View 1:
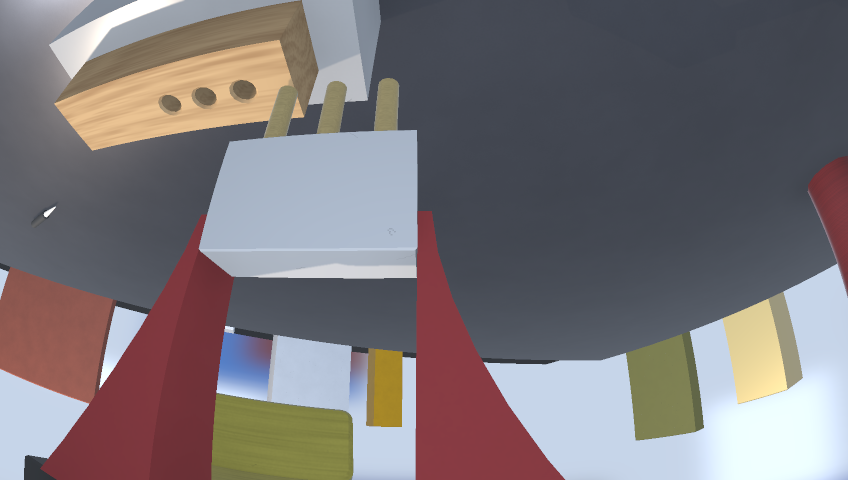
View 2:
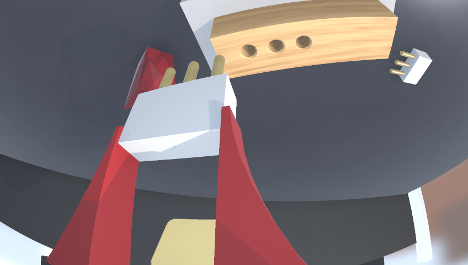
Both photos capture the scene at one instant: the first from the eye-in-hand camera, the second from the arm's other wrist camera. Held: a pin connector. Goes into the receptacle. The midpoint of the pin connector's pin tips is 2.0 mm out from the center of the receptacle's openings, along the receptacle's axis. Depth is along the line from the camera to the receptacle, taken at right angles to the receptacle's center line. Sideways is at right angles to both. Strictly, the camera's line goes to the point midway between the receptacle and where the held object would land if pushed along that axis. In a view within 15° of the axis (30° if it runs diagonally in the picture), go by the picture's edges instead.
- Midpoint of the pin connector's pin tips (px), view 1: (337, 88)
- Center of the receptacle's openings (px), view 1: (204, 98)
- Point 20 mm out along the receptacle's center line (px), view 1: (175, 156)
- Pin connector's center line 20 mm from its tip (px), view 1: (324, 155)
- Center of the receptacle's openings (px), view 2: (275, 47)
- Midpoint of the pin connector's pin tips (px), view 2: (194, 65)
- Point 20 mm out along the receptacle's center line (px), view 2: (282, 77)
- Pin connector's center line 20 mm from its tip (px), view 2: (185, 96)
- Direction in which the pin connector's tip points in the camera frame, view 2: [0.04, -0.81, 0.59]
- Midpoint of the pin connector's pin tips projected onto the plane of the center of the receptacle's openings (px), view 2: (194, 62)
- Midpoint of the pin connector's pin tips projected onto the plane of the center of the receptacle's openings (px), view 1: (338, 83)
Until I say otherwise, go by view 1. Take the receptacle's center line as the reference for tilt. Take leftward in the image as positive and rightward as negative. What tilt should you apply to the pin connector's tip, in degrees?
-2°
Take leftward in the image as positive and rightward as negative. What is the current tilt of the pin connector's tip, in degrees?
2°
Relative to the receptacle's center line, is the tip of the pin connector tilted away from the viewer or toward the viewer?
Toward
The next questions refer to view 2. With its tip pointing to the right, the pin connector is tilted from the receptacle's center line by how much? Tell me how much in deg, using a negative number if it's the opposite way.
1
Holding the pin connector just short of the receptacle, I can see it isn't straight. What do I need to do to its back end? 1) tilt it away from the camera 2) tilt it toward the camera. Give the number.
1
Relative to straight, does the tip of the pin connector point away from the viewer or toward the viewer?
away
